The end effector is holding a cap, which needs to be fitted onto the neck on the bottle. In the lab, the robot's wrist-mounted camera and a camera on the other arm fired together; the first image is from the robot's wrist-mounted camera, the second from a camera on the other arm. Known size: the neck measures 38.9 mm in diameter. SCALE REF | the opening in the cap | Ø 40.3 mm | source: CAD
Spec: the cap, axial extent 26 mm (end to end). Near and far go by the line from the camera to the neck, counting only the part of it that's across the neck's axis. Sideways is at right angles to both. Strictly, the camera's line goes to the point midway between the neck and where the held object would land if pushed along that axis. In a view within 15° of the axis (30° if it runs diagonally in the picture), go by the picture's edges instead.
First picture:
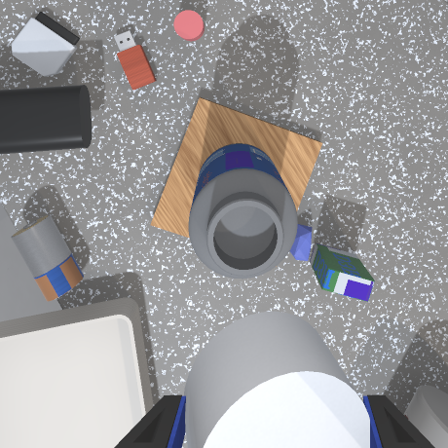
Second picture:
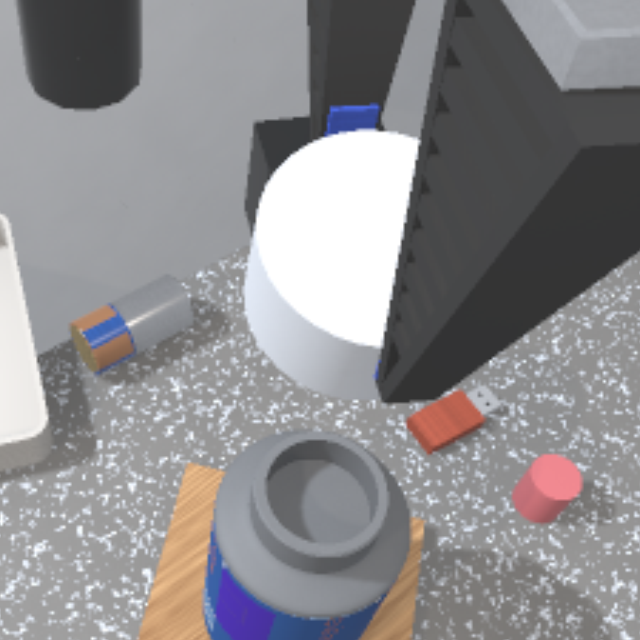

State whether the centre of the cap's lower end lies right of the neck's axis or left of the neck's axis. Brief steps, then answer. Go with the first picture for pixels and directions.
Leading end at (260, 386), neck at (245, 238)
Gap along the axis ≈ 91.3 mm
Pushed straight on, it lands at (244, 252)
Its miss has a component of 3.0 px left
Scale that way ≈ 2.03 px/mm
Offset = 3.0 / 2.03 = 1.5 mm
=> left
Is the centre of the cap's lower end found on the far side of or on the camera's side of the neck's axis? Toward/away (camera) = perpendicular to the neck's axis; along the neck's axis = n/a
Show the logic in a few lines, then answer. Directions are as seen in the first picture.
The first picture: leading end at (260, 386), neck at (245, 238)
The second picture: leading end at (352, 298), neck at (322, 490)
Let g be the gap along the axis, d the offset away from the first picture's camera, and s the offset to the right in the first picture
s ≈ -1.5 mm
In the first picture it looks 40.3 mm out along the axis: 0.37 g + 0.93 d + 0.01 s = 40.3
In the second picture it looks 37.7 mm out along the axis: 0.44 g - 0.52 d - 0.73 s = 37.7
Solving: g = 91.4 mm, d = 7.0 mm
=> far side
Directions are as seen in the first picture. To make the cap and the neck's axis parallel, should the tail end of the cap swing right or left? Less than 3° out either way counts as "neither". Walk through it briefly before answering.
Leading end at (260, 386)
20 mm back along its center line: (281, 445)
If it were straight, that would be at (267, 446)
The difference has a component of 14.1 px right
At about 4.16 px/mm, that's 14.1 / 4.16 = 3.4 mm
Its tail end leans asin(3.4 / 20) = 10° that way, so its leading end points left
=> left
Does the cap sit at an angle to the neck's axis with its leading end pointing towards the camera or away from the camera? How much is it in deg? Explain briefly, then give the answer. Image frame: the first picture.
Leading end at (260, 386)
20 mm back along its center line: (281, 445)
If it were straight, that would be at (267, 446)
The difference has a component of 3.0 px away from the camera
At about 4.03 px/mm, that's 3.0 / 4.03 = 0.7 mm
Its tail end leans asin(0.7 / 20) = 2° that way, so its leading end points towards the camera
=> towards, 2°
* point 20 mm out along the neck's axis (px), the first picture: (248, 255)
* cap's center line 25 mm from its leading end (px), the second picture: (379, 234)
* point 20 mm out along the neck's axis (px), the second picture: (333, 458)
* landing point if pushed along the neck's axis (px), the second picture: (295, 490)
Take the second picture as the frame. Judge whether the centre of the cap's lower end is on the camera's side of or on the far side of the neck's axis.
camera's side
